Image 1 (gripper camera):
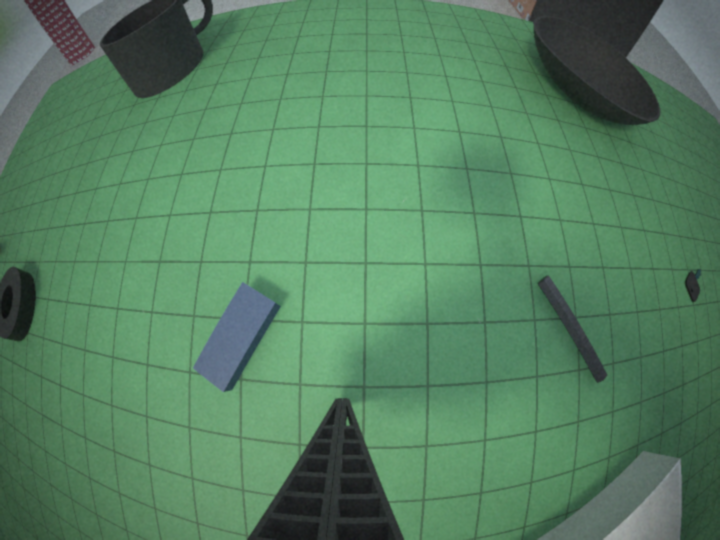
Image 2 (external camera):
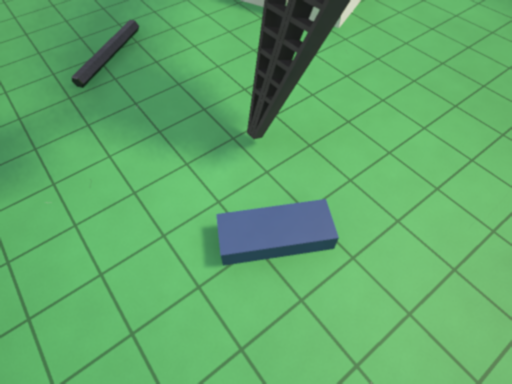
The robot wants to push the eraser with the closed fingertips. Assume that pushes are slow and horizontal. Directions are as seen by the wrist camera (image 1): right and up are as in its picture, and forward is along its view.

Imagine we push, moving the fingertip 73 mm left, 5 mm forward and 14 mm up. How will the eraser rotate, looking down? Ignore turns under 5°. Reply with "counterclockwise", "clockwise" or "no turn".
clockwise
